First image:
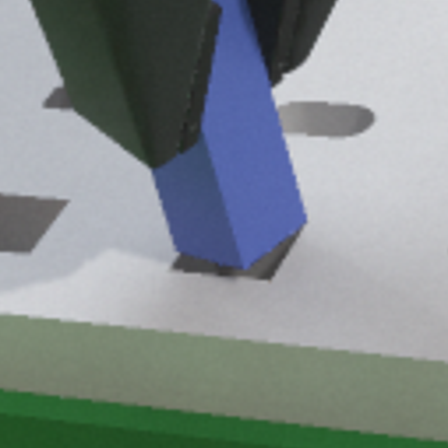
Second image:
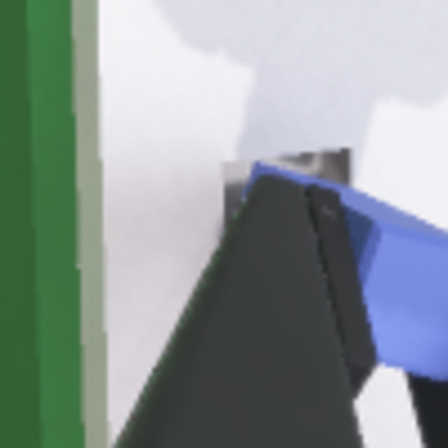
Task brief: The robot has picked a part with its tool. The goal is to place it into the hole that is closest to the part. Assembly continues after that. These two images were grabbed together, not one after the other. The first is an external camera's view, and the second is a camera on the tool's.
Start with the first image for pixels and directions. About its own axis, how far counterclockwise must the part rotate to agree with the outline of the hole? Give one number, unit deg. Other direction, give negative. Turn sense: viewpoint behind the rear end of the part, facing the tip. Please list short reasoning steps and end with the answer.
Across its tip, its midline runs from (215, 262) to (270, 219)
Matched to the hole, that would run from (228, 263) to (257, 218)
So it's rolled about 21° clockwise
Answer: 21
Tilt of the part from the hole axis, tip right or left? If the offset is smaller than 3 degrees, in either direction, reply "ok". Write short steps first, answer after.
Tip at (243, 240)
10 mm back along its center line: (214, 145)
If it were straight, that would be at (227, 145)
The difference has a component of 12.8 px left
At about 11.5 px/mm, that's 12.8 / 11.5 = 1.1 mm
Its rear end leans asin(1.1 / 10) = 6° that way, so its tip points right
Answer: Right
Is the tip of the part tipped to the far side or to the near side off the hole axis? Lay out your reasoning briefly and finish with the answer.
Tip at (243, 240)
10 mm back along its center line: (214, 145)
If it were straight, that would be at (227, 145)
The difference has a component of 3.6 px to the far side
At about 5.84 px/mm, that's 3.6 / 5.84 = 0.6 mm
Its rear end leans asin(0.6 / 10) = 3° that way, so its tip points to the near side
Answer: Near side
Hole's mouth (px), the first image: (238, 245)
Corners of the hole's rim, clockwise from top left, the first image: (207, 211), (308, 221), (270, 281), (168, 270)
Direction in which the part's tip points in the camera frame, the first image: [0.21, 0.82, 0.53]
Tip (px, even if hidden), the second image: (287, 230)
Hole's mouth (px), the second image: (288, 218)
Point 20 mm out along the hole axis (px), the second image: (384, 311)
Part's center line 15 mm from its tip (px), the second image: (359, 271)
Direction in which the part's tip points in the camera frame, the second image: [-0.20, 0.04, 0.98]
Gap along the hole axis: 0.8 mm
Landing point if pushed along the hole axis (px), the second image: (284, 227)
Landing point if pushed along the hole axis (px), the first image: (244, 247)
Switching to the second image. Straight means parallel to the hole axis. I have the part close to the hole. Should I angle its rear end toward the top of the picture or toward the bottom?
Bottom
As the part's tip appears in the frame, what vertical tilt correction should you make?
Tip tilted up
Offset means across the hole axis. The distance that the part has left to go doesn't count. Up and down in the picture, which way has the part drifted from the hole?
Down
